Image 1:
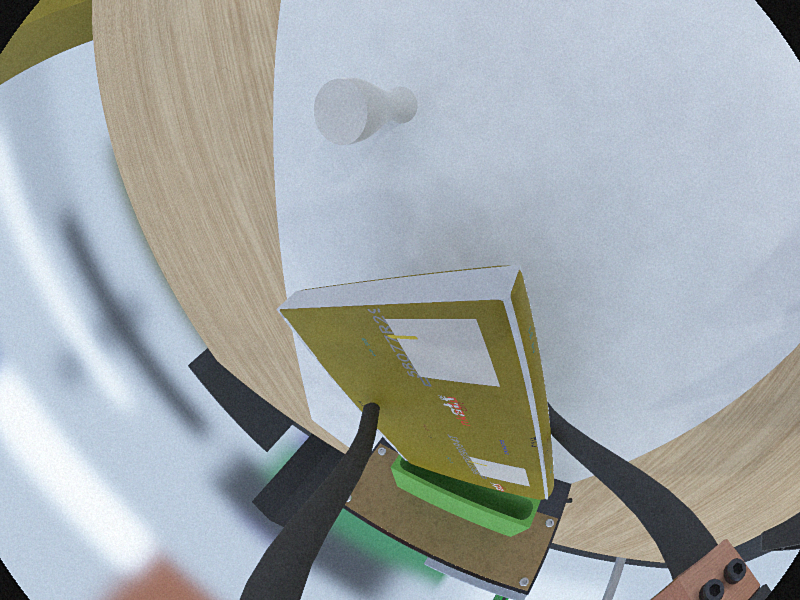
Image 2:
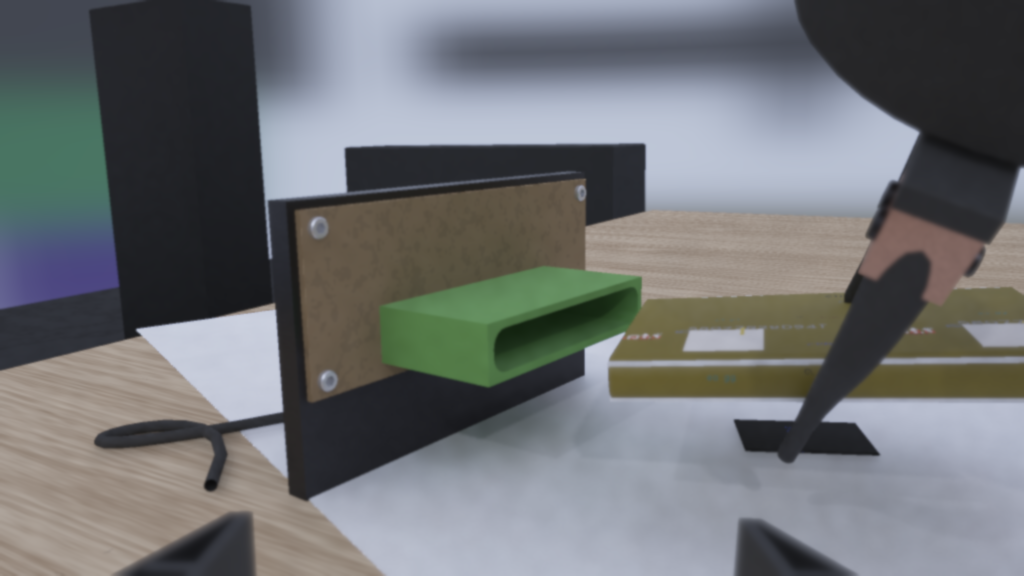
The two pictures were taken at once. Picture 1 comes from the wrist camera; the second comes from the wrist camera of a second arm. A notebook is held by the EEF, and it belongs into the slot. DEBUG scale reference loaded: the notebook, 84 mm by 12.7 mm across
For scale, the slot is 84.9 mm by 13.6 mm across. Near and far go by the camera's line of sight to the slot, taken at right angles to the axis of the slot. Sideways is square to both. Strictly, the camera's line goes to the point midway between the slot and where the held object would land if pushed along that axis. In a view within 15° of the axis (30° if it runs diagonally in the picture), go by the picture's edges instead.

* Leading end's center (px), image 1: [474, 472]
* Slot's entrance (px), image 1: [465, 486]
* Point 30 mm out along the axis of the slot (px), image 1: [471, 470]
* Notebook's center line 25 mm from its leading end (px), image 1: [460, 452]
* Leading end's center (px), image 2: [631, 343]
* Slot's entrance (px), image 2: [574, 325]
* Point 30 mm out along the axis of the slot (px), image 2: [656, 337]
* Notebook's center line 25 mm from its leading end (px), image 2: [713, 341]
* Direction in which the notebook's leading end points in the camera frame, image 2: [-0.95, 0.04, 0.30]
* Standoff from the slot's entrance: 22 mm
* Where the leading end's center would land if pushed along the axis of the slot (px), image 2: [572, 333]
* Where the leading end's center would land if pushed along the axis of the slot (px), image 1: [469, 483]

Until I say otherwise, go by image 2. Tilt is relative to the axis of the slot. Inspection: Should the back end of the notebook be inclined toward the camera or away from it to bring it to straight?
The back end should be inclined 19° toward the camera.

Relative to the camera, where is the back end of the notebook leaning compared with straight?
Away from the camera

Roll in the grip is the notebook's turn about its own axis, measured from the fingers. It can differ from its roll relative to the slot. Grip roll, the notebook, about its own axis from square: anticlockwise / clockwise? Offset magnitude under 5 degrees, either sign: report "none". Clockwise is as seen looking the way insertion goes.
Clockwise

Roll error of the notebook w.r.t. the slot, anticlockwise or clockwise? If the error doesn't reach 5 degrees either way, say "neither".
neither

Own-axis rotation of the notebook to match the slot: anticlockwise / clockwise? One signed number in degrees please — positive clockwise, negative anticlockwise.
1

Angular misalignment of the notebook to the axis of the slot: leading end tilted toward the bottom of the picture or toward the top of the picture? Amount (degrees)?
10 degrees down

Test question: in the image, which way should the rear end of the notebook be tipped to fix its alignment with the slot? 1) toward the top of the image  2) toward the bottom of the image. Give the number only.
2

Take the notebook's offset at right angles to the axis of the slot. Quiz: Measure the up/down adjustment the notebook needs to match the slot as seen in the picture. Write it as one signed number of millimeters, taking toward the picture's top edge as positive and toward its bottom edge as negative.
+3 mm

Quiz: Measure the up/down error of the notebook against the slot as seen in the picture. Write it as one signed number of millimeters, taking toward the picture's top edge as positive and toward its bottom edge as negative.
-3 mm

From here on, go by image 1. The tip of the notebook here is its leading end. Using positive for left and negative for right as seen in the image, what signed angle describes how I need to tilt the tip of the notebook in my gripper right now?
21°

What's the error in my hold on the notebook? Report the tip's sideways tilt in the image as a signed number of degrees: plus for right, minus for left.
21°
